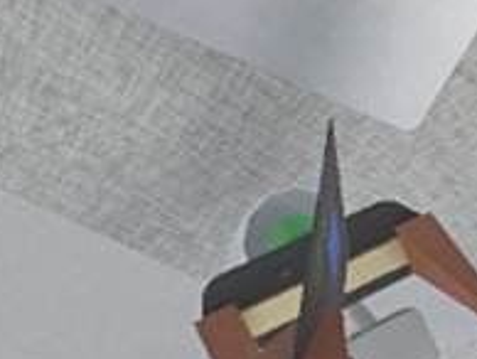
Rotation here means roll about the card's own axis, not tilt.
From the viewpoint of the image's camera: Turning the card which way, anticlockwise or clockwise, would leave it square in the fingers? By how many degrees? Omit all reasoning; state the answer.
Anticlockwise, 0.3°

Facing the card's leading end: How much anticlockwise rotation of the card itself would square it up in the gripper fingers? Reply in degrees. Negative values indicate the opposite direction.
-0.3
